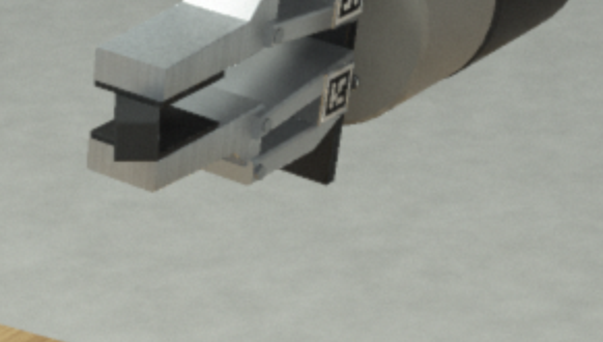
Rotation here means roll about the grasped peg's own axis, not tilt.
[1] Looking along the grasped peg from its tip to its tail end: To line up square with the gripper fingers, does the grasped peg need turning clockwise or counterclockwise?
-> Clockwise
